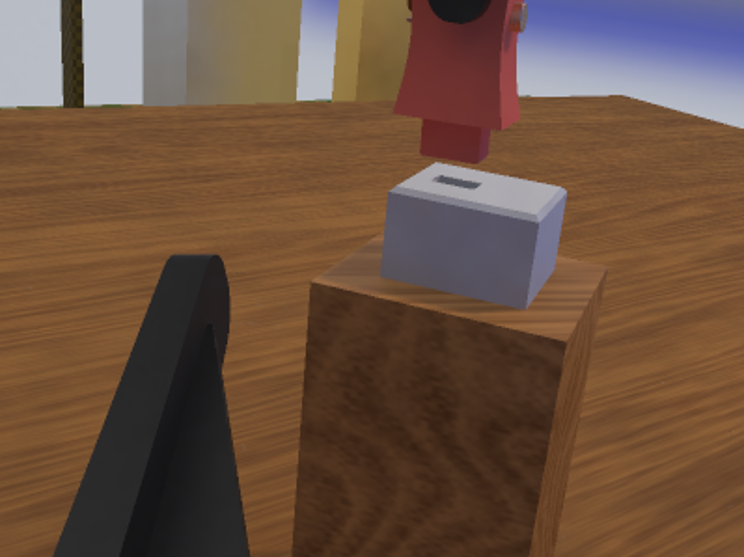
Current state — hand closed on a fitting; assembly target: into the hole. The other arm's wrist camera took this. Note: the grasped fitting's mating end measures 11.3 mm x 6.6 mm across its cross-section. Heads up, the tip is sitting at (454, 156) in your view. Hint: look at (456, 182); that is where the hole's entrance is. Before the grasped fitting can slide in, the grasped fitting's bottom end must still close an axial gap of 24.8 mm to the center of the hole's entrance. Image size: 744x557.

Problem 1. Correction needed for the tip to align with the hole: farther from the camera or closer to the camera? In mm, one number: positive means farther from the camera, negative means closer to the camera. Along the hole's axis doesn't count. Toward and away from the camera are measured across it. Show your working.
Tip at (454, 156), hole at (456, 182)
Gap along the axis ≈ 24.8 mm
Pushed straight in, it lands at (439, 279)
Its miss has a component of 96.4 px closer to the camera
Scale that way ≈ 1.27 px/mm
Offset = 96.4 / 1.27 = 75.9 mm
Answer: +75.9
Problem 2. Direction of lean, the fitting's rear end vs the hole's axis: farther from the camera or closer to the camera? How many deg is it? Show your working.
If it were straight, the fitting would be seen about 77° from end-on
It's seen about 77° from end-on
Its rear end leans 77 - 77 = 0°
Answer: 0°
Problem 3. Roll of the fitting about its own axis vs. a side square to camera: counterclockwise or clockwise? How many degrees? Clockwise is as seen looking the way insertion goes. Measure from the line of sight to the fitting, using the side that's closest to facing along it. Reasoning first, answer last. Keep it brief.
Across its tip, its midline runs from (427, 151) to (481, 160)
Square to the camera, that would run from (425, 153) to (482, 159)
So it's rolled about 17° clockwise
Answer: Clockwise, 17°
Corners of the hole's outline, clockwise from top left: (430, 180), (439, 174), (482, 183), (473, 189)
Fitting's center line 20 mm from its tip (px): (463, 47)
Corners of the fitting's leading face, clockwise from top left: (421, 155), (432, 148), (486, 157), (476, 164)
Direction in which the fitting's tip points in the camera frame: [-0.09, 0.93, 0.36]
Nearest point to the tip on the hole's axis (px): (467, 90)
